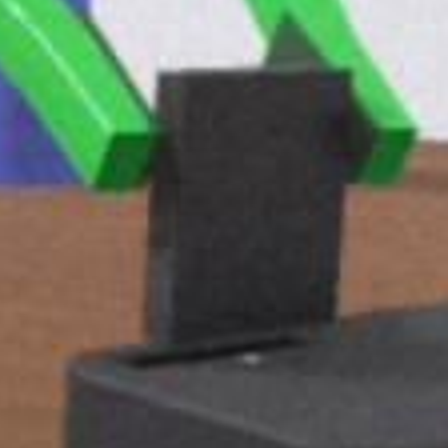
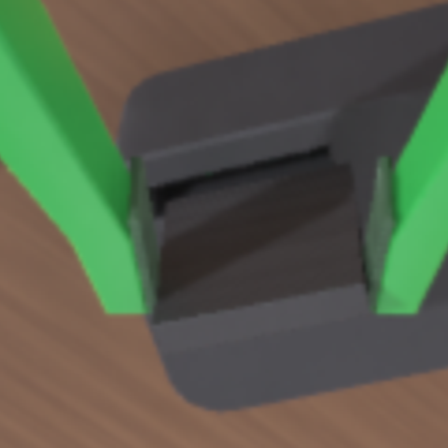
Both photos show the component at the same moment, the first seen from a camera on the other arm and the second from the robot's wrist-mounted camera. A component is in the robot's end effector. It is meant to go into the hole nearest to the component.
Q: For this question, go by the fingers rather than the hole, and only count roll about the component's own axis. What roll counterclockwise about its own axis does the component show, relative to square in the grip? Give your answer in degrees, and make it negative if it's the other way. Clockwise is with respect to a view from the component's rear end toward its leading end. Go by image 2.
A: 14.0

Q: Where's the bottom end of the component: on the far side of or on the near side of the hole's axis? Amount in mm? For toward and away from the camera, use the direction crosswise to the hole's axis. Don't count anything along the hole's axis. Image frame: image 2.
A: 0 mm

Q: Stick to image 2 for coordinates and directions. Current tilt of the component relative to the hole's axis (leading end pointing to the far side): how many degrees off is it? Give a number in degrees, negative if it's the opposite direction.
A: -0.9
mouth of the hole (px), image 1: (214, 350)
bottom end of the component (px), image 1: (241, 330)
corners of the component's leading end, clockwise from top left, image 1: (140, 338), (306, 314), (336, 322), (169, 347)
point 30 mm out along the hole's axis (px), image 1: (226, 129)
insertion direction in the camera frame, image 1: [-0.03, 0.99, 0.15]
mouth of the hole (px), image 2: (239, 185)
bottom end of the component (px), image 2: (261, 195)
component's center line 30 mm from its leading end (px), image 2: (261, 298)
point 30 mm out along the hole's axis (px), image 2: (236, 283)
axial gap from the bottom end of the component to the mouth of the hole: 3 mm
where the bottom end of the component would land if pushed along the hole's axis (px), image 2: (261, 187)
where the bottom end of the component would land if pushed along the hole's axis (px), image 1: (239, 349)

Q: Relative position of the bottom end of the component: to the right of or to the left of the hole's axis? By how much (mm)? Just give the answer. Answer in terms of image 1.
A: right, 3 mm

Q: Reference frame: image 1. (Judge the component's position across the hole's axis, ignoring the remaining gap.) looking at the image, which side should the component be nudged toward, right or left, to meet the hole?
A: left
